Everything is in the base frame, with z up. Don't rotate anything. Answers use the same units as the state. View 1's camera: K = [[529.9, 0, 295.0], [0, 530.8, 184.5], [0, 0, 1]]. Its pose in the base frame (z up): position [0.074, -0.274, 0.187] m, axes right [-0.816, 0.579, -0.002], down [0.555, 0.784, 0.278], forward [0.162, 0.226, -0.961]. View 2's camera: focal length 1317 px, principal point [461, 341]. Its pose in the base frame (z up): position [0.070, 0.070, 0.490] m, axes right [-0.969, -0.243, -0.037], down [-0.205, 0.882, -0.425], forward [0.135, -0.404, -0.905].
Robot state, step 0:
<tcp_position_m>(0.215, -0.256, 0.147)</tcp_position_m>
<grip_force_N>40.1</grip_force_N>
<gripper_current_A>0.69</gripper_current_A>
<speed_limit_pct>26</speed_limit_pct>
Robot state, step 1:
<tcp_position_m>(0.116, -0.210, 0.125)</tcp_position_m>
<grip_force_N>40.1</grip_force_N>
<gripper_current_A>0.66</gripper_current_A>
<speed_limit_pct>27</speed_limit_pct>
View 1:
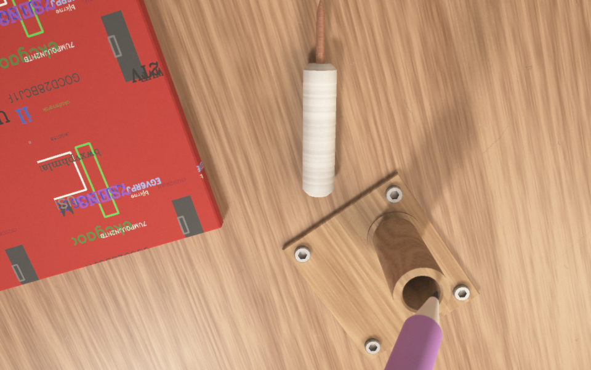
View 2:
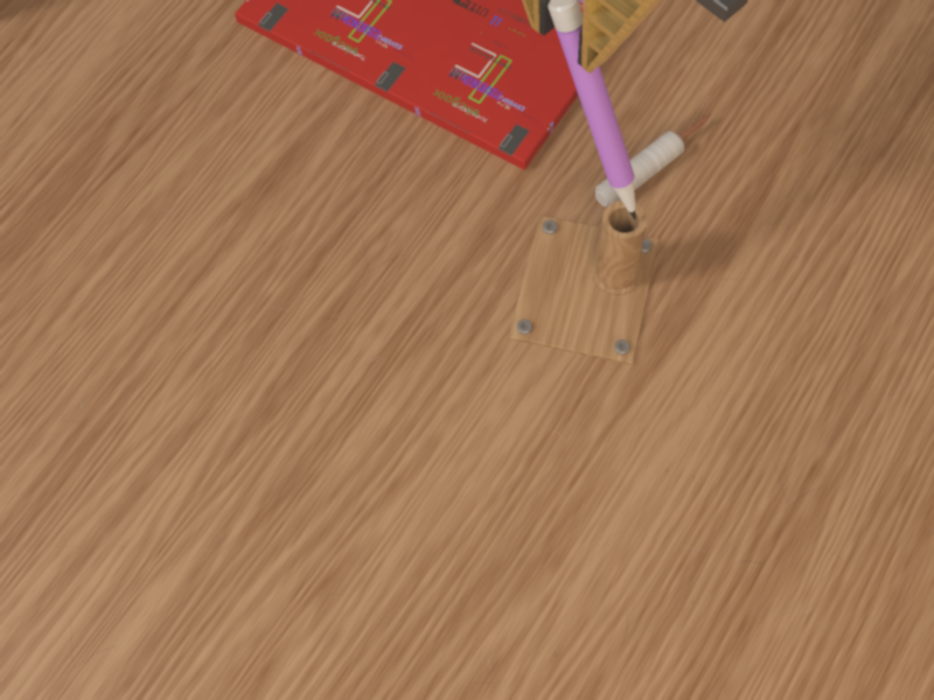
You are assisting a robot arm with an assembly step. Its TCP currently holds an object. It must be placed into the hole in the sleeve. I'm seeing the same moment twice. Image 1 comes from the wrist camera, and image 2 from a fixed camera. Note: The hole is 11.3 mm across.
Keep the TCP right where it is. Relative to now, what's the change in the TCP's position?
(0.000, 0.000, 0.000)
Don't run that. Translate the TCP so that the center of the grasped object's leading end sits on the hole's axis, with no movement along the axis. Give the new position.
(0.120, -0.210, 0.125)
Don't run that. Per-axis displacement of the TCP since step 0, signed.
(-0.099, 0.046, -0.022)
